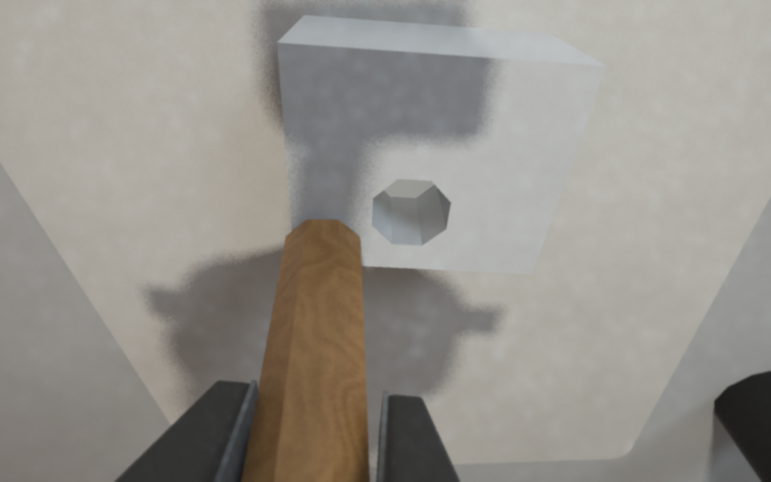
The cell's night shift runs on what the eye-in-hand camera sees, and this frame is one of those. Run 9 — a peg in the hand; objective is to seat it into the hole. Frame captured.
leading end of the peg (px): (323, 248)
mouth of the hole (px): (410, 214)
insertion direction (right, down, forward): [-0.01, -0.59, 0.81]
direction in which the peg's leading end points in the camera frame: [-0.07, -0.63, 0.77]
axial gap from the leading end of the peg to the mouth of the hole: 1 mm
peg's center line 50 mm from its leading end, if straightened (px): (289, 426)
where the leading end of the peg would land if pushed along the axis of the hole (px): (324, 246)
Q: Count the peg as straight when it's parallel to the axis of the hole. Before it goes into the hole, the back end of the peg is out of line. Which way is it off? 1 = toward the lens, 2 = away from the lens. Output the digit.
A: 2
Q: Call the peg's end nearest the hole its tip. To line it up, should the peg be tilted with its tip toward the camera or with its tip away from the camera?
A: Tilt it 3.1° with its tip away from the camera.
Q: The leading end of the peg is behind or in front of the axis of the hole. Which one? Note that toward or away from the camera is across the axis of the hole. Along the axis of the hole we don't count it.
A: behind
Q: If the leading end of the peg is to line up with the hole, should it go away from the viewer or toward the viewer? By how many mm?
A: toward, 12 mm
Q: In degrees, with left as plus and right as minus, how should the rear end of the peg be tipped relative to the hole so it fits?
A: +4.0°
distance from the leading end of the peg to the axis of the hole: 25 mm
